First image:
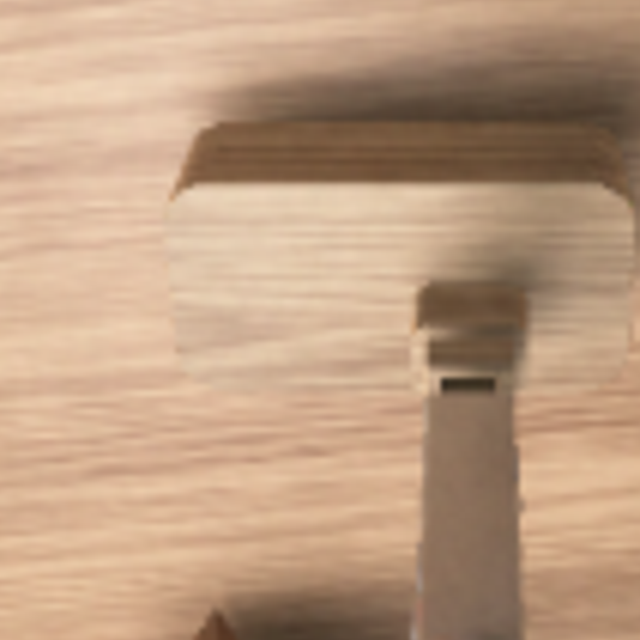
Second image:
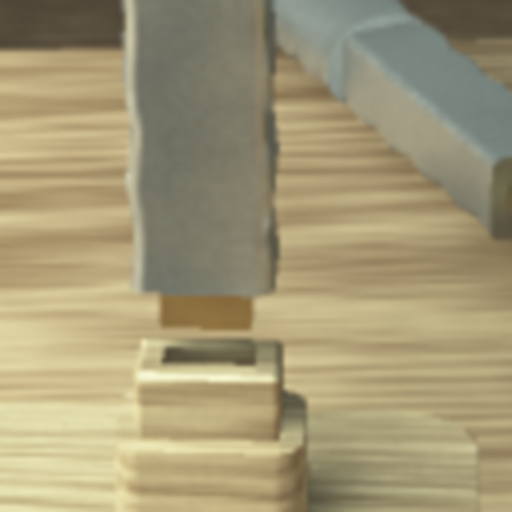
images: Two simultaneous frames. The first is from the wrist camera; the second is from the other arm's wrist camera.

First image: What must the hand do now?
It's lined up and straight, so guide it straight in.
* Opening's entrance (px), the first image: (470, 387)
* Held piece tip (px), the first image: (469, 401)
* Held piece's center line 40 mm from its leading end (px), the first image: (470, 633)
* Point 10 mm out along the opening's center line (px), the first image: (470, 435)
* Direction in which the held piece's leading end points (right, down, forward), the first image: [0.00, -0.46, 0.89]
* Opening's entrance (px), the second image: (209, 356)
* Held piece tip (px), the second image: (207, 322)
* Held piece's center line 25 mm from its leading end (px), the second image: (200, 33)
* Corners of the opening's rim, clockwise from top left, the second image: (164, 347), (257, 349), (255, 365), (161, 363)
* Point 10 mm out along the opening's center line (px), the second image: (206, 246)
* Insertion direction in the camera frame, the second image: [0.00, 0.80, 0.60]
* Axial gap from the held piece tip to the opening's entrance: 3 mm
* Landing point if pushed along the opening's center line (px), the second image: (208, 356)
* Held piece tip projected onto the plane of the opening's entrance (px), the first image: (469, 387)
